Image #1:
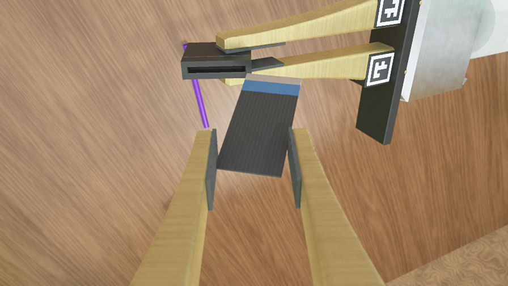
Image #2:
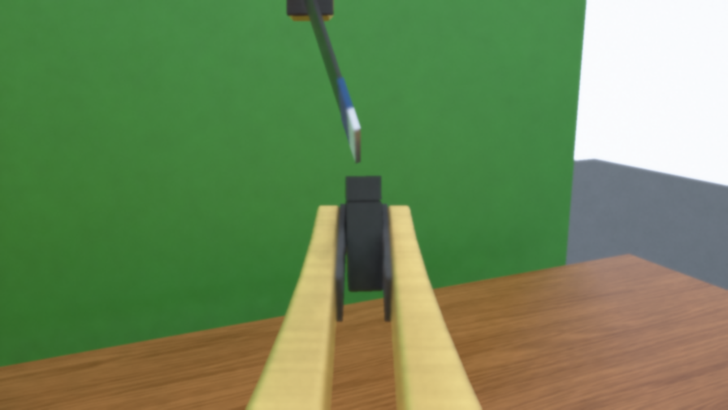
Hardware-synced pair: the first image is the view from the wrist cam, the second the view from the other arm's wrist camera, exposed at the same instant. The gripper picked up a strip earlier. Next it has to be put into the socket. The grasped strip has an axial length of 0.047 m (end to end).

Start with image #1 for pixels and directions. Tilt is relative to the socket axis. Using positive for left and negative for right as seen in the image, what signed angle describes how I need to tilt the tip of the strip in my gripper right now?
12°

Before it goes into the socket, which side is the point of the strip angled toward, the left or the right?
It's angled toward the right.

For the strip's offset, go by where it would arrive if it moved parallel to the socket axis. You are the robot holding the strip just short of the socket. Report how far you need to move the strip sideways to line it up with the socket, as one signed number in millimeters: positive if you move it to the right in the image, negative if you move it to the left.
-22 mm

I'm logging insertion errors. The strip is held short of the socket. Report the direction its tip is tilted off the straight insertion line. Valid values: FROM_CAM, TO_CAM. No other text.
TO_CAM

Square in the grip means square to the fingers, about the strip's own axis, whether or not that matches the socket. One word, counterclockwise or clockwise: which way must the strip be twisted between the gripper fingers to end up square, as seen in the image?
clockwise
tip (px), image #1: (274, 76)
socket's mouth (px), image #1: (216, 69)
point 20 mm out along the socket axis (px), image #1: (212, 91)
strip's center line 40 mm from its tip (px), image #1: (252, 155)
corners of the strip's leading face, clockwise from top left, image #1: (247, 73), (301, 78), (301, 80), (247, 75)
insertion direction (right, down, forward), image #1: [-0.01, -0.52, 0.85]
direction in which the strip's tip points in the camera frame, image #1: [0.21, -0.73, 0.65]
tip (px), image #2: (357, 147)
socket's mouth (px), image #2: (361, 177)
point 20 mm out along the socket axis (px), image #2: (359, 90)
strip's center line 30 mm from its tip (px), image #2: (313, 11)
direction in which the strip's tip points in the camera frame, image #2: [0.30, 0.93, -0.19]
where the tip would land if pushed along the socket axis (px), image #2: (358, 174)
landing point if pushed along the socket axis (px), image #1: (273, 71)
